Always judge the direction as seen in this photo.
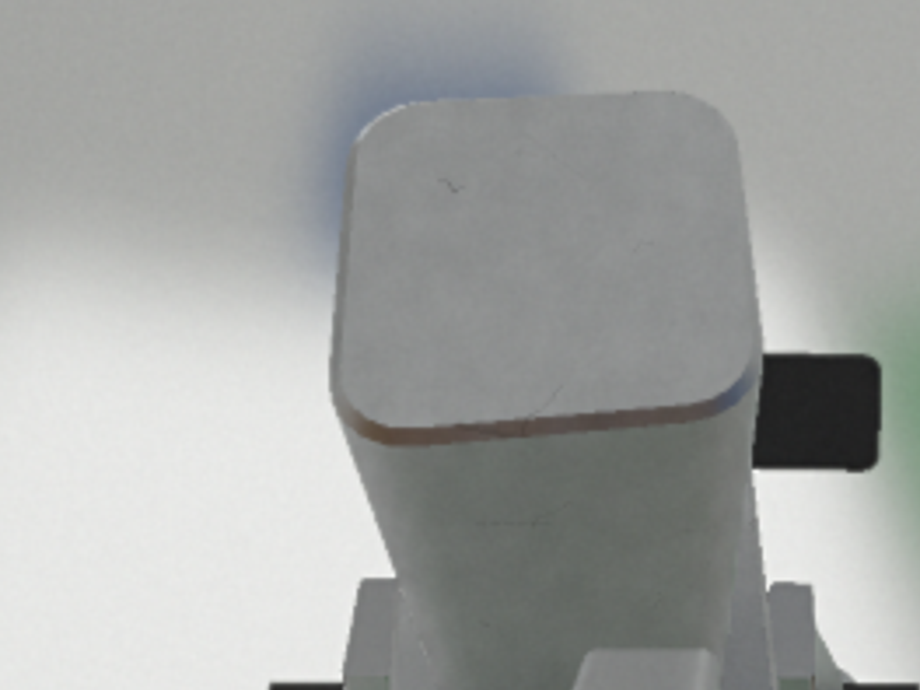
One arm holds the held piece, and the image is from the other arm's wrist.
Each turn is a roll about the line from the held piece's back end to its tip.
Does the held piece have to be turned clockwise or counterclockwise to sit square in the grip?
Clockwise
